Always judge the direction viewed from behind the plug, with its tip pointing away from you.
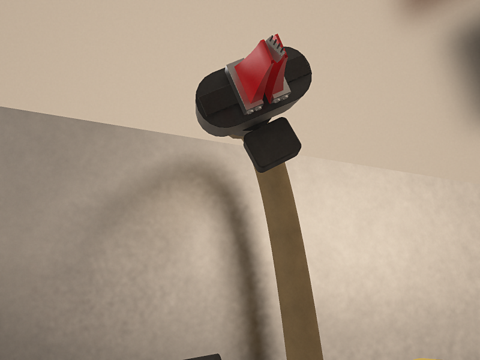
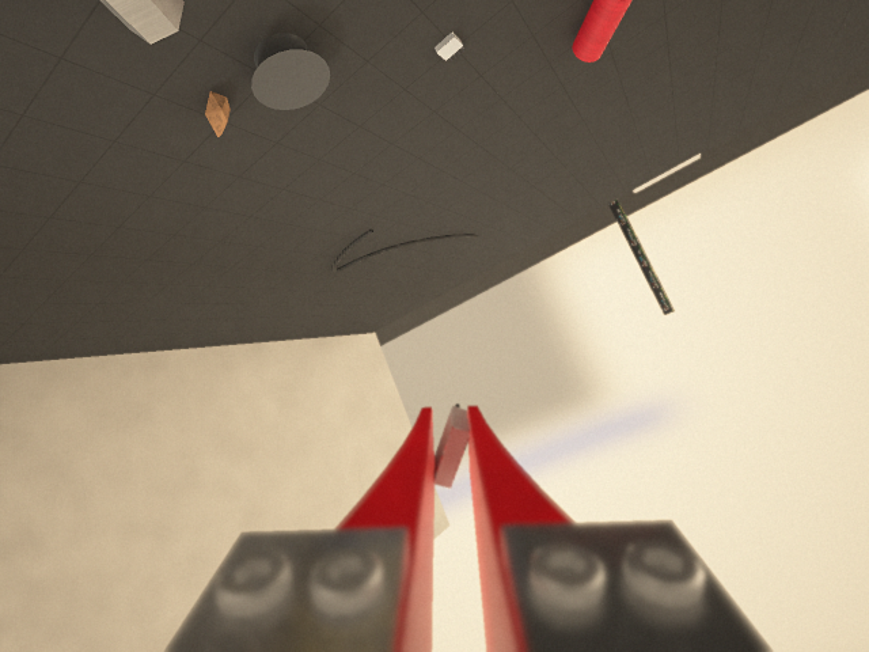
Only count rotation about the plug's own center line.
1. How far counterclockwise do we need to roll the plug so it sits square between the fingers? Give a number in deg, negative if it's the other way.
+21
